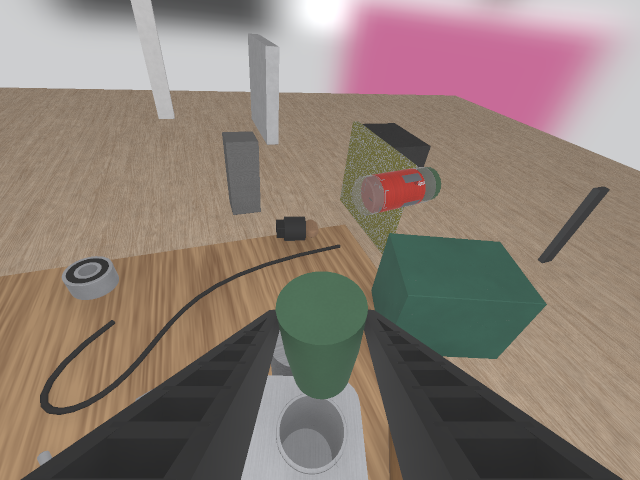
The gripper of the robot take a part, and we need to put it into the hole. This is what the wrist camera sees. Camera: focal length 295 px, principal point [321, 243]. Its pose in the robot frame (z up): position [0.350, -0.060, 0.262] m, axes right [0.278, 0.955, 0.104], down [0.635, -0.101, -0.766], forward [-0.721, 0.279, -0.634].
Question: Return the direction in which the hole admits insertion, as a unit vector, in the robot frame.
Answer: [0.00, 0.00, -1.00]
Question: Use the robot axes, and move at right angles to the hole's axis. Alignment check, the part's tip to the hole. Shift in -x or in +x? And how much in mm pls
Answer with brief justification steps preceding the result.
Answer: Move right ≈ 1.4 mm, along [0.47, 0.88, 0.00]
Move away from the camera ≈ -13.7 mm, along [-0.88, 0.47, 0.00]
x: 1.4 × 0.47 + -13.7 × -0.88 = 12.7 mm
Answer: +x, 12.7 mm
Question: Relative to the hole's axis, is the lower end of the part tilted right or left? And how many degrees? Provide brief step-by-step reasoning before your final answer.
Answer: Lower end at [321, 369]
30 mm back along its center line: [321, 329]
If it were straight, that would be at [330, 329]
The difference has a component of 8.3 px left
At about 2.71 px/mm, that's 8.3 / 2.71 = 3.1 mm
Its top leans asin(3.1 / 30) = 6° that way, so its lower end points right
Answer: Right, 6 degrees
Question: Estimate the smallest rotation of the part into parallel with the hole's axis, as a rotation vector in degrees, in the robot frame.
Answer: [-6, 2, 0]
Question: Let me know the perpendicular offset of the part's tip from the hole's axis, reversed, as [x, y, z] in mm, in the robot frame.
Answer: [12.7, -5.3, 0.0]
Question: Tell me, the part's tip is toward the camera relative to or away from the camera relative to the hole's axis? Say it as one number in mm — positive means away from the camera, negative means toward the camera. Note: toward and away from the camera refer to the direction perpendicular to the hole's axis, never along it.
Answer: 13.7
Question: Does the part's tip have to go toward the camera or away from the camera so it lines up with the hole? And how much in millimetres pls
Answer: Toward, 13.7 mm
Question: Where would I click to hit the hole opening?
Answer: [312, 429]
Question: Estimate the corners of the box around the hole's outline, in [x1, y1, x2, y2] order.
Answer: [279, 395, 344, 468]
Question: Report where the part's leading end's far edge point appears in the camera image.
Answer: [327, 344]
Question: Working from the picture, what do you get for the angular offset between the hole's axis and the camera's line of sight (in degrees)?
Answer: 19 degrees
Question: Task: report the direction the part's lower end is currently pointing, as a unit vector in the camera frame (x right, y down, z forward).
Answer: [0.00, 0.77, 0.64]
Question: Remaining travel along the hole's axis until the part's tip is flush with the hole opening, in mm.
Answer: 28.6 mm
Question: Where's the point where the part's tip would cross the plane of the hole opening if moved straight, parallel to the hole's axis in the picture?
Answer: [315, 398]
